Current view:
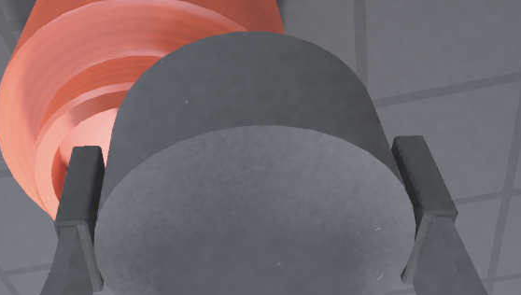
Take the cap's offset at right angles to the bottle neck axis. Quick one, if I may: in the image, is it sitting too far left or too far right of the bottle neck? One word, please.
right

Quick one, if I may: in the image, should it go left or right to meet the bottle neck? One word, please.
left

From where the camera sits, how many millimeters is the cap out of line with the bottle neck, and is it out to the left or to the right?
22.1 mm, to the right

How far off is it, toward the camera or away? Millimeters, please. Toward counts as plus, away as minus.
+11.5 mm

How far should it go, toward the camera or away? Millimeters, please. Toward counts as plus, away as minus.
-11.5 mm

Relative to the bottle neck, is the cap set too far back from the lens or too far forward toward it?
Too far forward toward the lens, 11.5 mm.
